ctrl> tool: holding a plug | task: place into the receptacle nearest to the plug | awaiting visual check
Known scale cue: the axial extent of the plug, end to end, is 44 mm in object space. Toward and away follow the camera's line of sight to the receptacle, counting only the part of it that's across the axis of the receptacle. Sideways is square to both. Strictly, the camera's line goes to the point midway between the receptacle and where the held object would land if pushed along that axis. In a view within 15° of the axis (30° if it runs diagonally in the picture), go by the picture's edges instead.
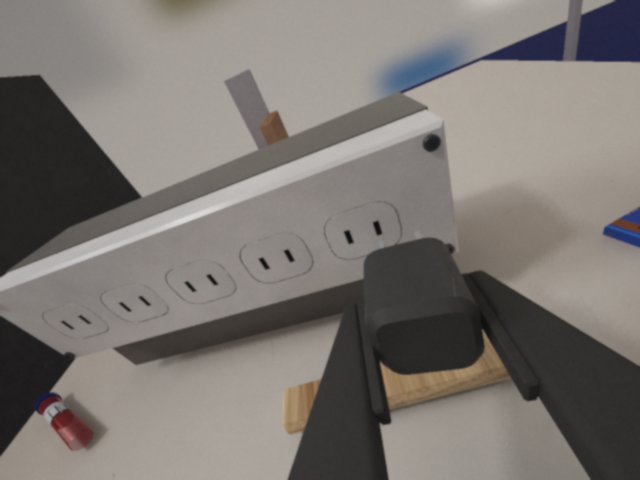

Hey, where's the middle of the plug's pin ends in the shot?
(400, 242)
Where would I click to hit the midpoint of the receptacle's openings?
(363, 232)
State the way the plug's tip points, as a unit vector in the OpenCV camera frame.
[0.11, -0.53, 0.84]
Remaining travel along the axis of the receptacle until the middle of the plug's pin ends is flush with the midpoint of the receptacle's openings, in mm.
17 mm
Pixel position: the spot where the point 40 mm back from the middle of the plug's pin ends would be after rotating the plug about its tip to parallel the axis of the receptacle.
(441, 338)
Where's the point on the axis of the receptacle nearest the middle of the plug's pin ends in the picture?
(368, 257)
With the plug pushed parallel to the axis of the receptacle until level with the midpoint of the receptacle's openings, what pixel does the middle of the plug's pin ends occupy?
(390, 218)
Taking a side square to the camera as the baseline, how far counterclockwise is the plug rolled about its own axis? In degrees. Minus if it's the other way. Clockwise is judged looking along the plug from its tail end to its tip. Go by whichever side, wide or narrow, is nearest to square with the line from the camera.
+2
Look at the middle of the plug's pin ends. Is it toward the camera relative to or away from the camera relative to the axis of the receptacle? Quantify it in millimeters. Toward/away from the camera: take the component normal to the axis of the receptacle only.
toward, 2 mm
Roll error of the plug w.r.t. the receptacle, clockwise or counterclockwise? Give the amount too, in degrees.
counterclockwise, 1°
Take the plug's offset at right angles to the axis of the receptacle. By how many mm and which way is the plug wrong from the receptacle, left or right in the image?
13 mm right
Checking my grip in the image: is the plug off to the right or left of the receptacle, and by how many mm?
Right, 13 mm
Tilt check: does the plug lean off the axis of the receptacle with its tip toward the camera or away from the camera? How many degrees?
away, 5°
